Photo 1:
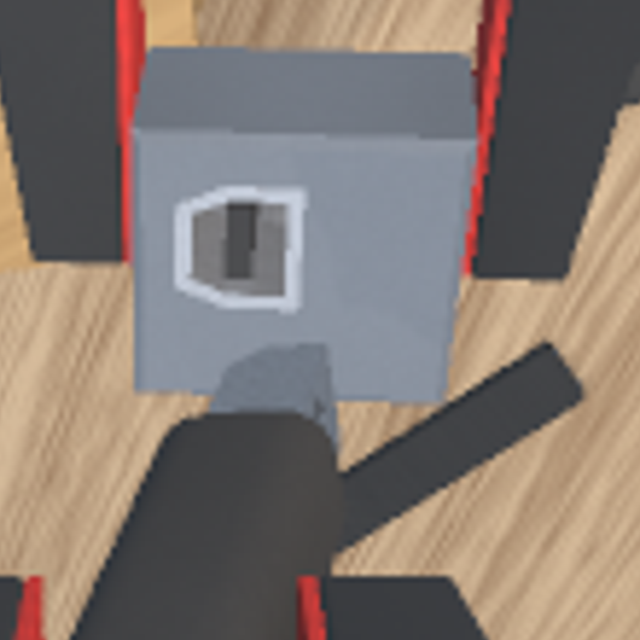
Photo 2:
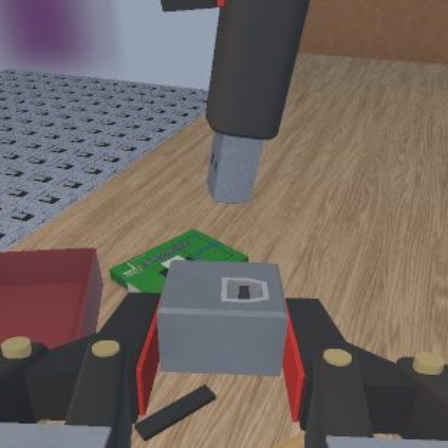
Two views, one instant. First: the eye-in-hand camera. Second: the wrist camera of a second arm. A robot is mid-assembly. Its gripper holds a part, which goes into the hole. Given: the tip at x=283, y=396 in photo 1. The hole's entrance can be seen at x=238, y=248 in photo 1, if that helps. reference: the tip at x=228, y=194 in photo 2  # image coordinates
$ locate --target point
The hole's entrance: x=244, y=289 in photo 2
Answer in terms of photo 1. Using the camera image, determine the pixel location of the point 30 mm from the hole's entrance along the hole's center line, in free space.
x=213, y=475

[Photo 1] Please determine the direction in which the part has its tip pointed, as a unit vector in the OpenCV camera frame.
[0.24, -0.59, 0.77]

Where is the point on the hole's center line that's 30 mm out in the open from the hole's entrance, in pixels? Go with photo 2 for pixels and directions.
x=254, y=140

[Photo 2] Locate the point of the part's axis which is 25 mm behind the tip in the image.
x=257, y=38

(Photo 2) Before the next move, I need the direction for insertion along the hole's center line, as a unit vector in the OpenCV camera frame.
[-0.02, 0.83, 0.56]

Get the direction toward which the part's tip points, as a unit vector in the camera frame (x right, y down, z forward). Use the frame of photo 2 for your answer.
[-0.16, 0.75, 0.64]

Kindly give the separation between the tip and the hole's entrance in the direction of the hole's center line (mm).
20.3 mm

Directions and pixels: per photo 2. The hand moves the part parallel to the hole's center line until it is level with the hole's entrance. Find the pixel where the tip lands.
x=224, y=288

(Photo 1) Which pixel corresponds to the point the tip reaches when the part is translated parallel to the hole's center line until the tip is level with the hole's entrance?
x=293, y=251

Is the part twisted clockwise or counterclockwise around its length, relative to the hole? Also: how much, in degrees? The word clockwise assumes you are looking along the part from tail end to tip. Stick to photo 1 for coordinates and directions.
Counterclockwise, 12°

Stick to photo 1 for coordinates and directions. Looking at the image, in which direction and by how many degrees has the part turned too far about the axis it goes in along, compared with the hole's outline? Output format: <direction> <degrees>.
counterclockwise 12

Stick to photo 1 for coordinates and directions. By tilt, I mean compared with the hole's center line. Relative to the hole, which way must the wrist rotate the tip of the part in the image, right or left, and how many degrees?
Left, 8 degrees

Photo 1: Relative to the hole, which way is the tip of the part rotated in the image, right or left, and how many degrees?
Right, 8 degrees

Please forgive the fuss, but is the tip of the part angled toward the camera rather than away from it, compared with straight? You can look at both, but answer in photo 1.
No

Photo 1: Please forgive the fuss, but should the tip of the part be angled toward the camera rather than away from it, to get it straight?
Yes

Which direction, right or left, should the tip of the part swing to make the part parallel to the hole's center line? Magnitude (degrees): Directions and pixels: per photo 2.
Right, 8°

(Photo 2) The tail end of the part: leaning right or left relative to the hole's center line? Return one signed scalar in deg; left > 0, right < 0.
-8
